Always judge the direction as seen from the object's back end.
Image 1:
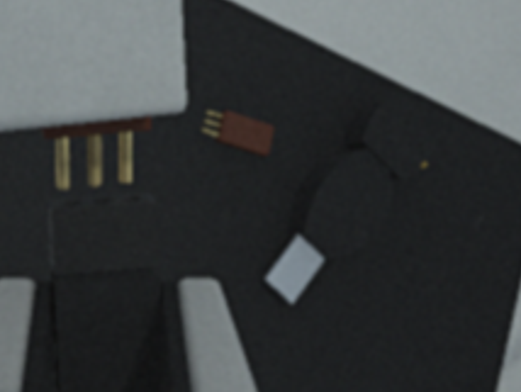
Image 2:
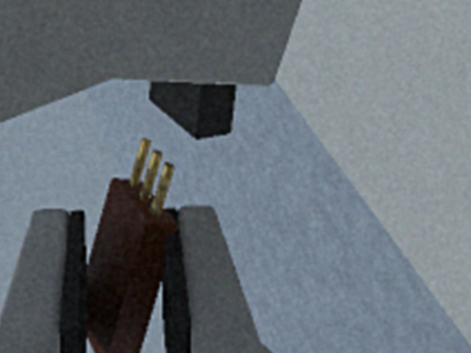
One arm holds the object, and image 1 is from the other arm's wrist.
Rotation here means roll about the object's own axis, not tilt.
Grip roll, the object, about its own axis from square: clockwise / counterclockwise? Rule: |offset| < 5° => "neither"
clockwise
